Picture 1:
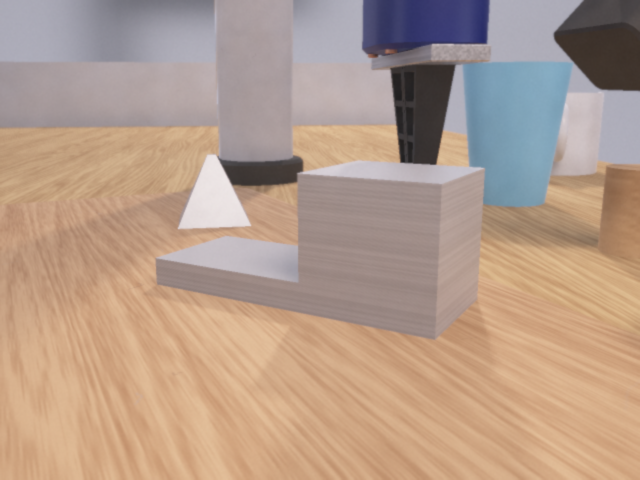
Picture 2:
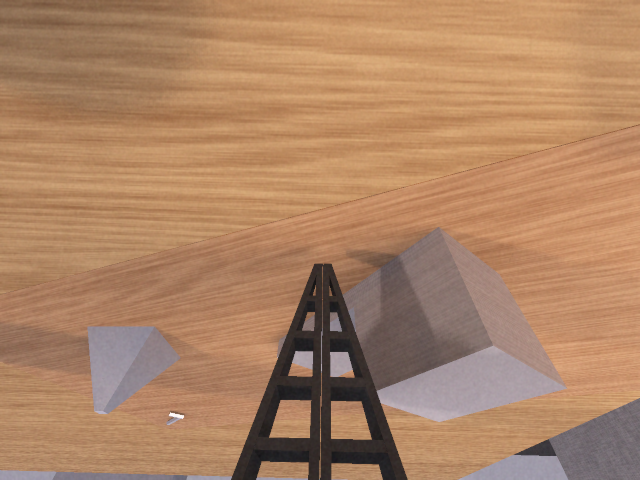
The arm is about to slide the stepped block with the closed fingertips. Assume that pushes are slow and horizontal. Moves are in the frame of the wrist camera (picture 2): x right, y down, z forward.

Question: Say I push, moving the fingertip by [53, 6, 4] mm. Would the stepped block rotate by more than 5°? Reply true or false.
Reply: true
